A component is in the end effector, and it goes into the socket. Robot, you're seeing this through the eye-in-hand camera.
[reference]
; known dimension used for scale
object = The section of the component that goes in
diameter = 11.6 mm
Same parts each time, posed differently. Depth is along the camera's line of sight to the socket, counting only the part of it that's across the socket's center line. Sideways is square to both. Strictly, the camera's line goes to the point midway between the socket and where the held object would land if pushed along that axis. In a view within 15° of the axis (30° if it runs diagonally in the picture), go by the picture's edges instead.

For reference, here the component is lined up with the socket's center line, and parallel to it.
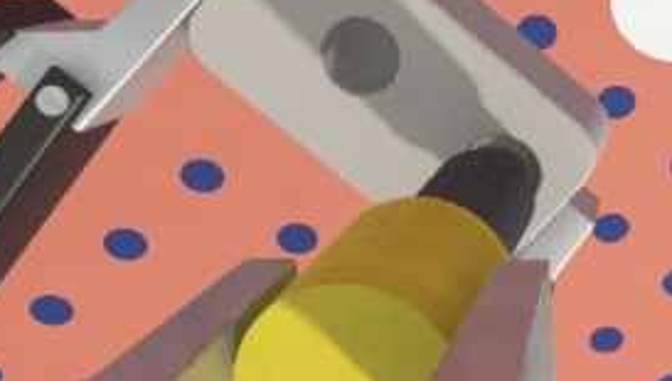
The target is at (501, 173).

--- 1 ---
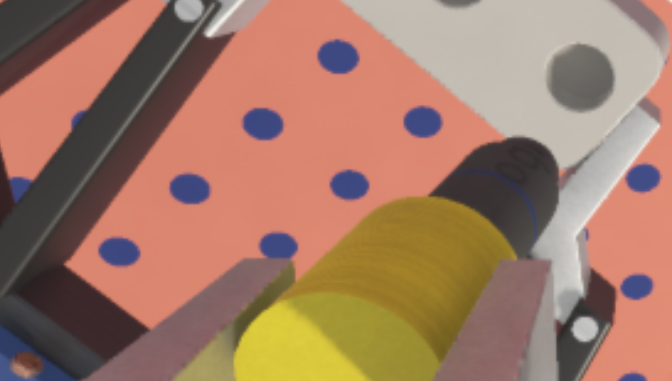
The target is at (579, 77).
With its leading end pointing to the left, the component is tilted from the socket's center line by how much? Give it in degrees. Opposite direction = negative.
-5
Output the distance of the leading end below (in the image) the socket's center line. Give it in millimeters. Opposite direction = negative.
7.4
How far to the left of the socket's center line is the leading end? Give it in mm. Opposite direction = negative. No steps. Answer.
4.0

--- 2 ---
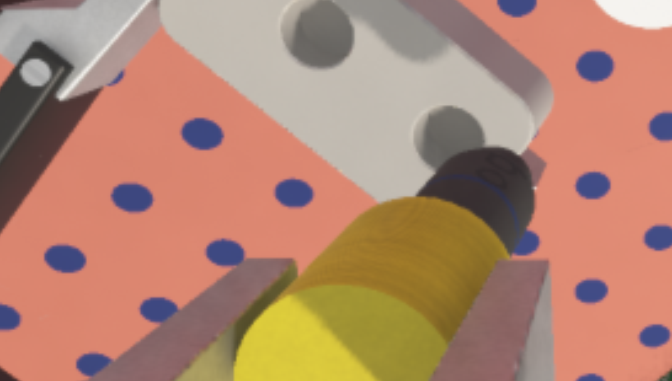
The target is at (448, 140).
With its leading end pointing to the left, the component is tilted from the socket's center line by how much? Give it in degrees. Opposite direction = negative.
1
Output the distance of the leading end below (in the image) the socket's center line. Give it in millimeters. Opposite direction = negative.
-0.3
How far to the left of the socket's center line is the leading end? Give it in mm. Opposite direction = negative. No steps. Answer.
-13.2

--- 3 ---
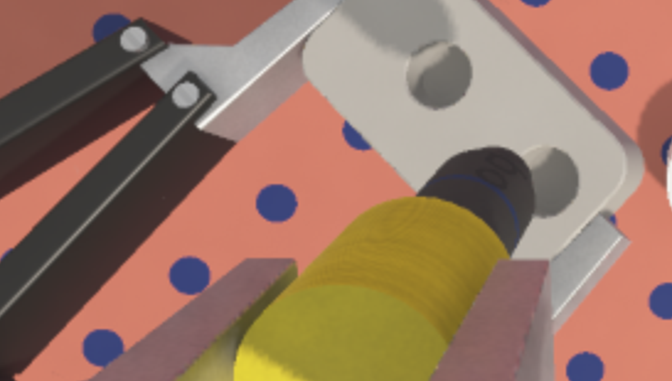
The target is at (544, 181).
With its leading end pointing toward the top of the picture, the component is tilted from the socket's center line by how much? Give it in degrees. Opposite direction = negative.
21
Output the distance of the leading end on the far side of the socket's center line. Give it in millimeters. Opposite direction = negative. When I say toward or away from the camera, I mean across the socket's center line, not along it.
0.0
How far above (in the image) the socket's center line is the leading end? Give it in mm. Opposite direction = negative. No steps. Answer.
0.2

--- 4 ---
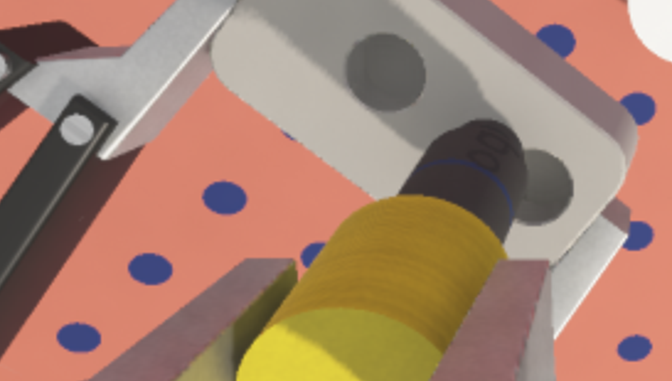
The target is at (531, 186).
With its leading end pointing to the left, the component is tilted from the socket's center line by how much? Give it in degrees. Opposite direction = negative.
1
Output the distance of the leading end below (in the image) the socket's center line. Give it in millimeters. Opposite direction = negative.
-6.1
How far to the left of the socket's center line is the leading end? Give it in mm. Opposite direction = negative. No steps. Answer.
6.4

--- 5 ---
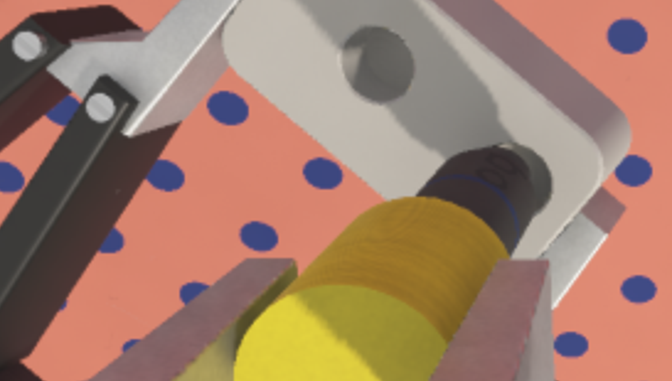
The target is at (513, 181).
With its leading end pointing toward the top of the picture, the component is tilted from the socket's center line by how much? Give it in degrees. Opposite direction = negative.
6
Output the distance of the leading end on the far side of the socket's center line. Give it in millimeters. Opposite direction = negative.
0.5
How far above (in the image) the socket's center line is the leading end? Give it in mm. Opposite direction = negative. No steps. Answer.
2.0
